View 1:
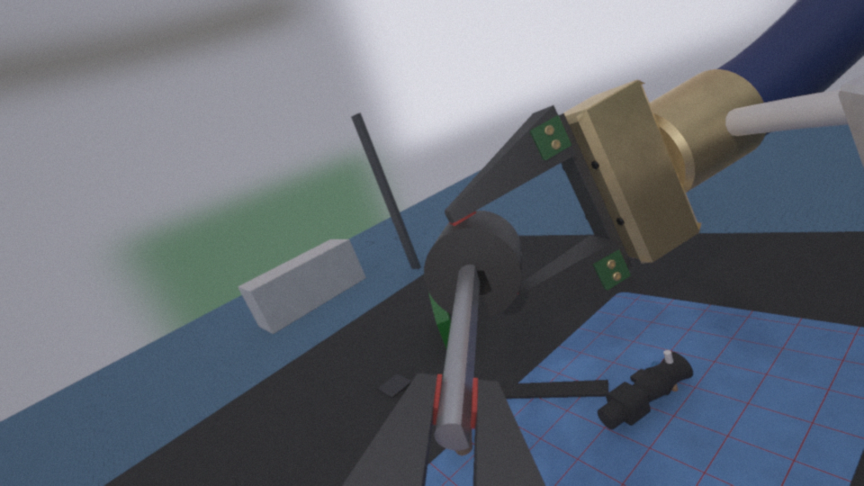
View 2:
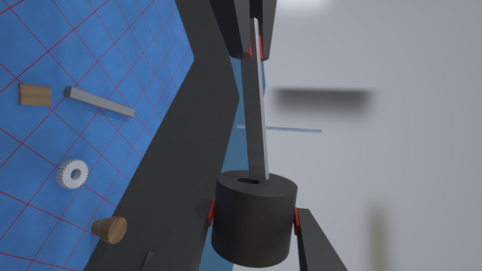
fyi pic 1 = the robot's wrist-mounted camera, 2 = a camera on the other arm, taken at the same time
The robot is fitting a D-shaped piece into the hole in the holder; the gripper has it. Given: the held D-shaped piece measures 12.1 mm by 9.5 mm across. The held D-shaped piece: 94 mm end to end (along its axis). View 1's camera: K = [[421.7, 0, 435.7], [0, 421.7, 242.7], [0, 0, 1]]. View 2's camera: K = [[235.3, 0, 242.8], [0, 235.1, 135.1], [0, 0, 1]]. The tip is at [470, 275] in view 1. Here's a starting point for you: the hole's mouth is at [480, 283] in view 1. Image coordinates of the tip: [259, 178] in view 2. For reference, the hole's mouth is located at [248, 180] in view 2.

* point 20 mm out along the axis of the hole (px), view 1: [476, 299]
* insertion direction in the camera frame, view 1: [0.19, -0.30, 0.94]
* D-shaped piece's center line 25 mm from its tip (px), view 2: [256, 138]
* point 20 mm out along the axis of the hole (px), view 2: [251, 148]
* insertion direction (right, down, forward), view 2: [-0.10, 0.99, 0.11]
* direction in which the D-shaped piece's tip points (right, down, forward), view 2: [0.08, 0.99, 0.07]
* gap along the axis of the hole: 1.9 mm
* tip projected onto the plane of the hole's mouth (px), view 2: [258, 181]
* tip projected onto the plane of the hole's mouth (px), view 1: [471, 273]
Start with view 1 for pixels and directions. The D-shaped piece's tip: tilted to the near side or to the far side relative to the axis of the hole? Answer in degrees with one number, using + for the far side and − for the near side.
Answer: -9
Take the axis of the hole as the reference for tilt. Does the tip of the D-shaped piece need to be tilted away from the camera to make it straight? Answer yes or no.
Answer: yes
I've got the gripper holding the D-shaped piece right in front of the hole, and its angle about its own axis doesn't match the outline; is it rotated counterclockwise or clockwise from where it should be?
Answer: It's rotated 9° clockwise from where it should be.
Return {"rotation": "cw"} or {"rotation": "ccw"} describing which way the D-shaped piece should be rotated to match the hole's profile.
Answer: {"rotation": "ccw"}
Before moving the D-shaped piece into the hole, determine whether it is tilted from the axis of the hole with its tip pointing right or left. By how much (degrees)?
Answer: left, 6°
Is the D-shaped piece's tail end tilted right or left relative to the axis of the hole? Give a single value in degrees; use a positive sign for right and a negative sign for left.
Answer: 6
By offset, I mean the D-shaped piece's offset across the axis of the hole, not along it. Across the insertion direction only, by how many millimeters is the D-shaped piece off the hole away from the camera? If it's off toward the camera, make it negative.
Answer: -3.6 mm
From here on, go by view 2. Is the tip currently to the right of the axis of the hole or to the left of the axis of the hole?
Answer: right
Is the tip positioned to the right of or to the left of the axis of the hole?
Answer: right
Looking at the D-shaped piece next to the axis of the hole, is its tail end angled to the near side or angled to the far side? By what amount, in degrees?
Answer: far side, 1°
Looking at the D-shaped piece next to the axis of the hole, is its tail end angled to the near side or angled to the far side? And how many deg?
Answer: far side, 1°
